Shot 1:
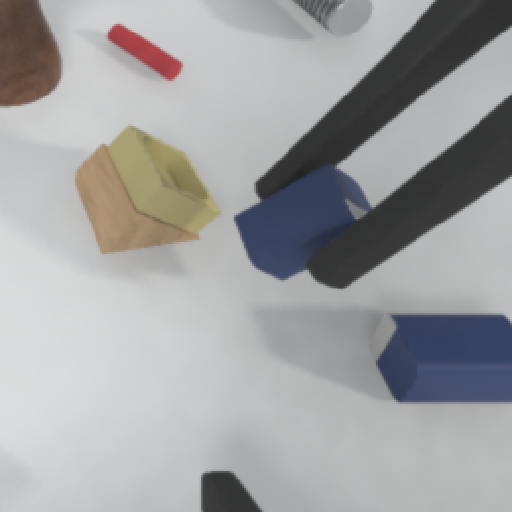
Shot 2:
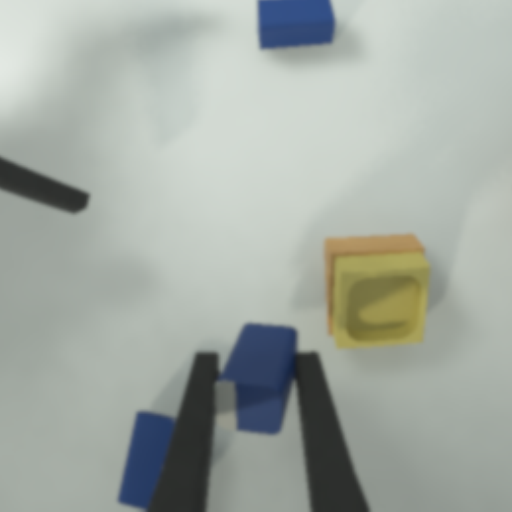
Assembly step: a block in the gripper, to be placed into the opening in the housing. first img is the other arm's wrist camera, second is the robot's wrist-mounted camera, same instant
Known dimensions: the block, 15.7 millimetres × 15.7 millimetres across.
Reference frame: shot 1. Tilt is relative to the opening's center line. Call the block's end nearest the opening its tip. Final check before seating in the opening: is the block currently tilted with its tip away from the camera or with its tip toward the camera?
It is tilted with its tip 5° away from the camera.
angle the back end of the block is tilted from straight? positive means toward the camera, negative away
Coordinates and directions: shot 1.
+5°
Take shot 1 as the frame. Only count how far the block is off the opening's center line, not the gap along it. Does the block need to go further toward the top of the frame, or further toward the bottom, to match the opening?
Further toward the top
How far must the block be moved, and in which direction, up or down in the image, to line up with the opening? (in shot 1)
30 mm up
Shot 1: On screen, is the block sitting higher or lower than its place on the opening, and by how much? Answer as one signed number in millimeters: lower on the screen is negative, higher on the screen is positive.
-30 mm
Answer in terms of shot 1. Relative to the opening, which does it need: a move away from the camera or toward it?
away
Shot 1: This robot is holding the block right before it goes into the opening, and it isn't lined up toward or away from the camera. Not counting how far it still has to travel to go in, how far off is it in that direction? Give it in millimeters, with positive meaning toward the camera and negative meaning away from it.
+13 mm
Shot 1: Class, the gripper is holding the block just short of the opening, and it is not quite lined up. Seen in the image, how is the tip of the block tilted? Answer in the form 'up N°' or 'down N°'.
up 10°
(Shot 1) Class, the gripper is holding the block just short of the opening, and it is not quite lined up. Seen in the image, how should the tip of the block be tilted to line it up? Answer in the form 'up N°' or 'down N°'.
down 10°
